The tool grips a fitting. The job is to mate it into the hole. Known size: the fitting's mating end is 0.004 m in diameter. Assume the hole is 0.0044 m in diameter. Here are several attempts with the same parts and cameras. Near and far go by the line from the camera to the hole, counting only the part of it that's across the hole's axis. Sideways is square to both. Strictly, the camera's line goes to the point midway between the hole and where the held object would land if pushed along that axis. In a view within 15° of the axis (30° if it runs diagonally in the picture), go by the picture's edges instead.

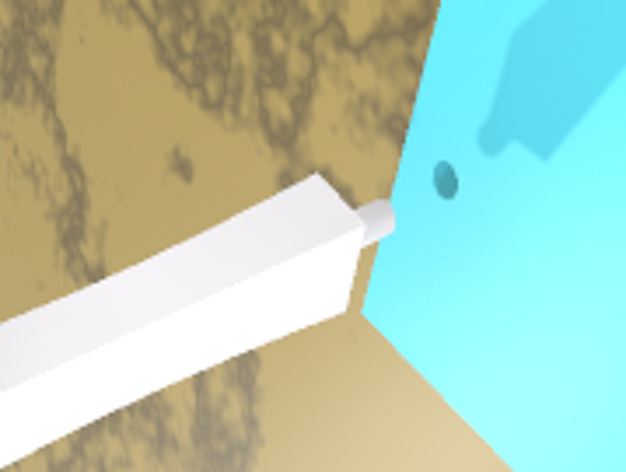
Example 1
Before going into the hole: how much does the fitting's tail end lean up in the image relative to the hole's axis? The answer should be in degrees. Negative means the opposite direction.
1
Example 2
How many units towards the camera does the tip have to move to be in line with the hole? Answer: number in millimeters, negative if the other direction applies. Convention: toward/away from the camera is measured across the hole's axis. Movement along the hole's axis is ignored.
0.8
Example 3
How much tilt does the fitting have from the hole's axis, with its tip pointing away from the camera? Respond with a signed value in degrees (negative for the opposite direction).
-2
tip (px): x=385, y=216

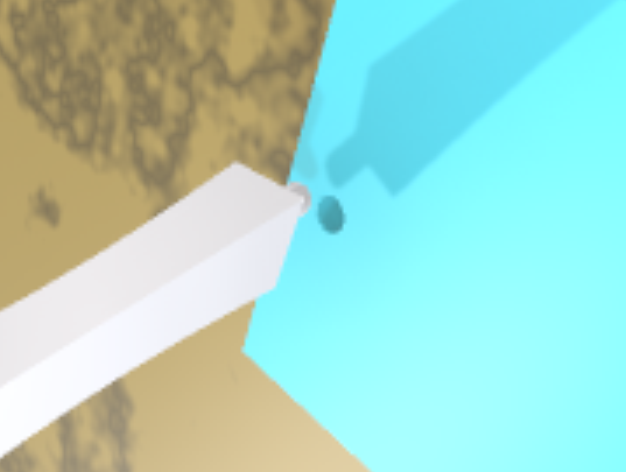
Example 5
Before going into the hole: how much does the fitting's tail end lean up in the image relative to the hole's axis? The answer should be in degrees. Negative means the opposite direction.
-6
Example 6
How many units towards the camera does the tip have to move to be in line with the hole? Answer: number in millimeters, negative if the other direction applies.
0.5
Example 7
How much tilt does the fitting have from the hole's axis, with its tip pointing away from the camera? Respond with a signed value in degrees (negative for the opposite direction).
11
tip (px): x=297, y=198

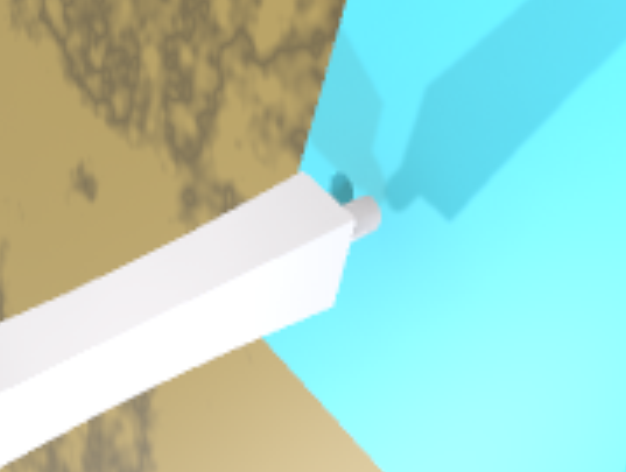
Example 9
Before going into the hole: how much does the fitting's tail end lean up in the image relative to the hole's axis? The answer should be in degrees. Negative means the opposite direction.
-2
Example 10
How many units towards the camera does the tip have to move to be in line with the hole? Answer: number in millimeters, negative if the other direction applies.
-7.0
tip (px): x=369, y=212

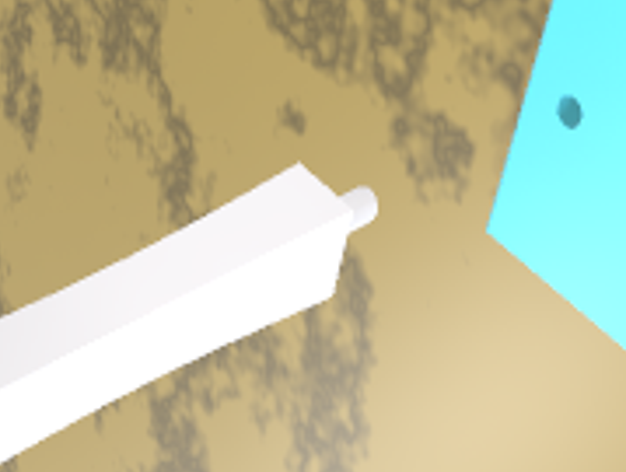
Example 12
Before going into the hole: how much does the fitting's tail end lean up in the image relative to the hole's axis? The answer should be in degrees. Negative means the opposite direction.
-1
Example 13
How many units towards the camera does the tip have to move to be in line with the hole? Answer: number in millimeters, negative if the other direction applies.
2.6
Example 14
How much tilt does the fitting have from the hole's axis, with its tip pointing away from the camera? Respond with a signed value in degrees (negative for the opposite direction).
0
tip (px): x=366, y=203

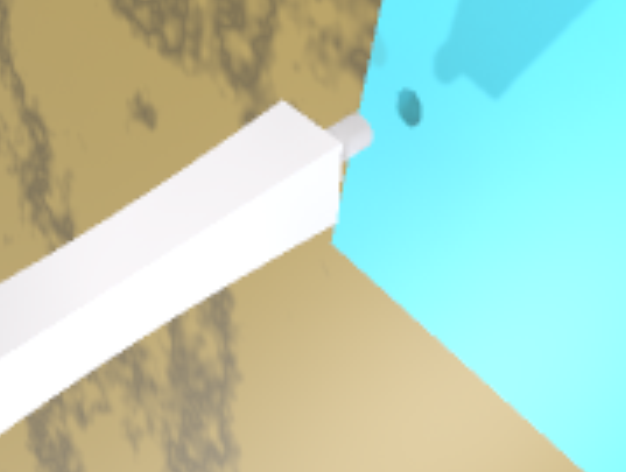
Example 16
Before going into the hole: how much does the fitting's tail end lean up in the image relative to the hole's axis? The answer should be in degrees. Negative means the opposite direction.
-8
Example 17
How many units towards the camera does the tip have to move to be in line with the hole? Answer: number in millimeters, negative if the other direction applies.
0.0
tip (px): x=361, y=129

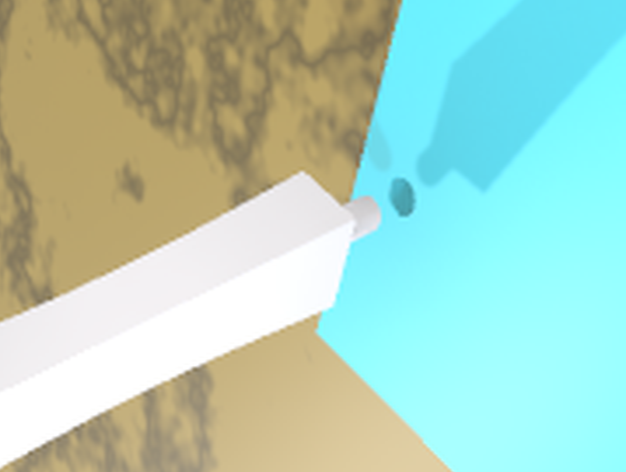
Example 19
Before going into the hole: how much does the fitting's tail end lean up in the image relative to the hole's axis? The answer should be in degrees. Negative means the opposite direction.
0
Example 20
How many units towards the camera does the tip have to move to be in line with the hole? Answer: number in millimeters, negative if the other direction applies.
0.0
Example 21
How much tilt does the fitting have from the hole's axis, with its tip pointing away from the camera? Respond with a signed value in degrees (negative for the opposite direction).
0
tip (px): x=369, y=212

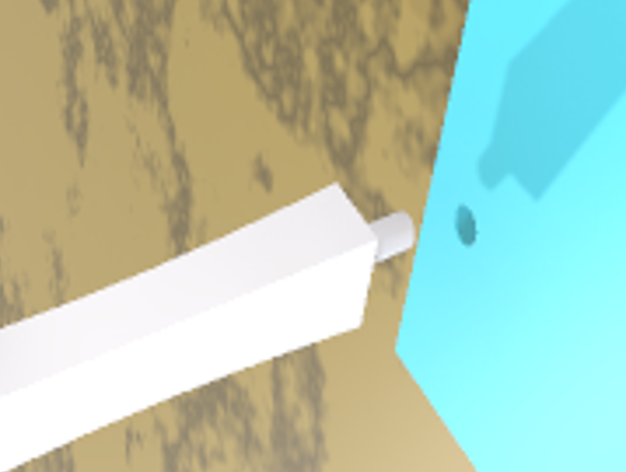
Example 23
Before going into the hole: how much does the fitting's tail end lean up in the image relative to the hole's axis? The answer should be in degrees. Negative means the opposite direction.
0
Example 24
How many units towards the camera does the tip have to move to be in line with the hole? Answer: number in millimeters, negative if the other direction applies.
0.9
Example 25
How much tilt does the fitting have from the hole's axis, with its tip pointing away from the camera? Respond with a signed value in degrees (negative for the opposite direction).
0
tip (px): x=405, y=229

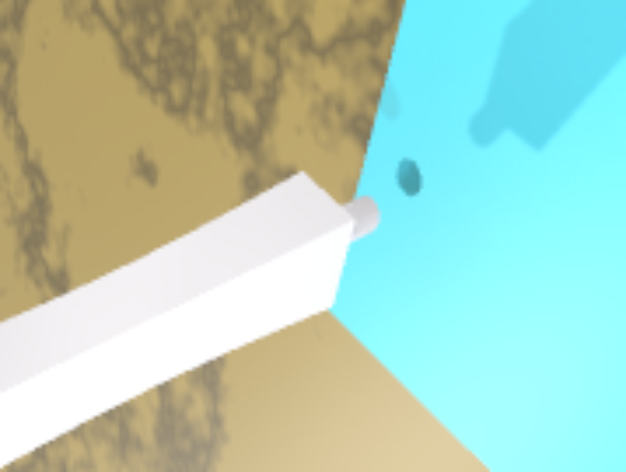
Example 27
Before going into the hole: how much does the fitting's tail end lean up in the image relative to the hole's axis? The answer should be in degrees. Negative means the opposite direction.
0
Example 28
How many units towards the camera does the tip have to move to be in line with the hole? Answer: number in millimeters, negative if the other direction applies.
-3.3
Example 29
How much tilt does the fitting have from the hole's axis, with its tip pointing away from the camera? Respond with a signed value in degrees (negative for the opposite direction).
0
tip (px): x=368, y=213
